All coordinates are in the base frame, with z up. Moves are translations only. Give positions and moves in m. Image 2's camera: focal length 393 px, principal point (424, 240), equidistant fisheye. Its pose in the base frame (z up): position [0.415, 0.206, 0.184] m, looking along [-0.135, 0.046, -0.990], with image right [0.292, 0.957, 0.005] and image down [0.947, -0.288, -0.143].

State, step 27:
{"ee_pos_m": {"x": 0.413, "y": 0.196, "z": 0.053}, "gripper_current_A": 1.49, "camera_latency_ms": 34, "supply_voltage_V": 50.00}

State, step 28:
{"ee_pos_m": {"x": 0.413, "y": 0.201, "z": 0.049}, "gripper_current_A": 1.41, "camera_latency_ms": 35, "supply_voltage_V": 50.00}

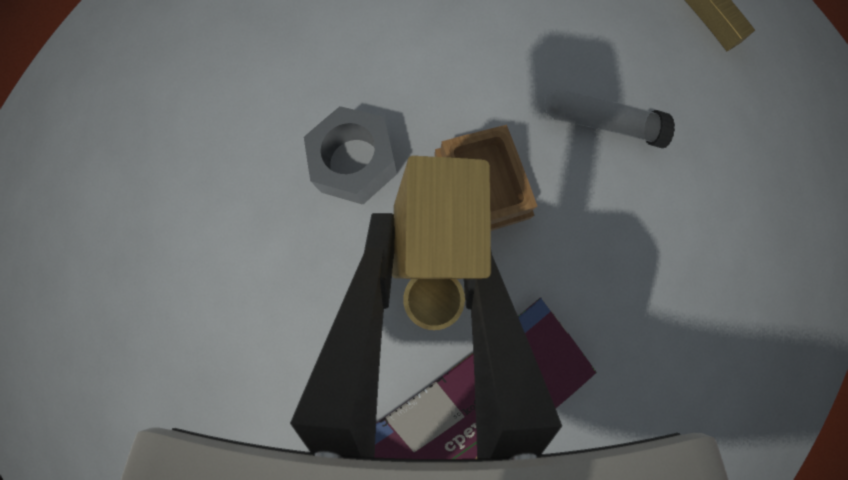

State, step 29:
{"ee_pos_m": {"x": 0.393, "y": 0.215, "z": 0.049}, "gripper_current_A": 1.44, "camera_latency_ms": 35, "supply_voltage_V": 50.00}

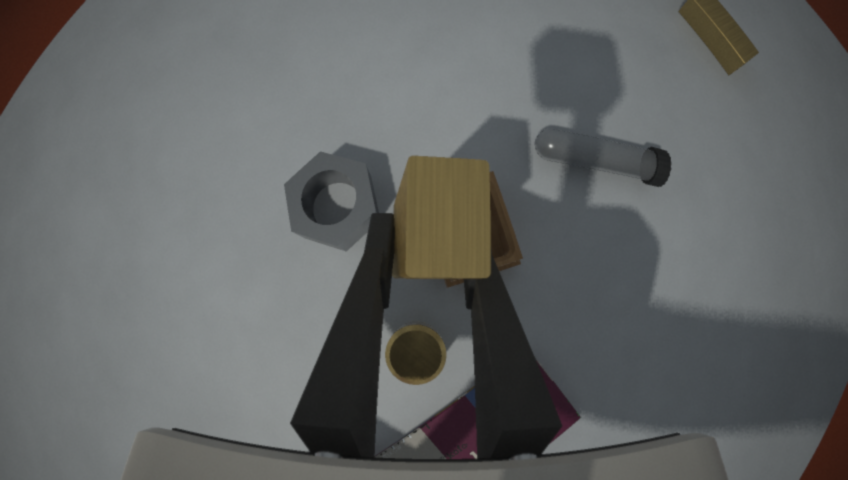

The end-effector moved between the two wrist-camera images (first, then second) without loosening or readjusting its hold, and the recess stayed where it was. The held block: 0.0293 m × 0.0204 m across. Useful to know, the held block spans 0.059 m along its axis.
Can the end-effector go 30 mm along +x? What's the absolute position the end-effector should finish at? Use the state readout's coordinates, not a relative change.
{"x": 0.423, "y": 0.215, "z": 0.049}
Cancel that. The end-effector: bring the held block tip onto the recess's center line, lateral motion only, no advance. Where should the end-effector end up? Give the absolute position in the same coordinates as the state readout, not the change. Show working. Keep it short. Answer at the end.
Now at {"x": 0.393, "y": 0.215, "z": 0.049}
Move by {"x": -0.002, "y": 0.025, "z": 0.000}
x: 0.393 - 0.002 = 0.391
y: 0.215 + 0.025 = 0.240
z: 0.049 + 0.000 = 0.049
Answer: {"x": 0.391, "y": 0.240, "z": 0.049}
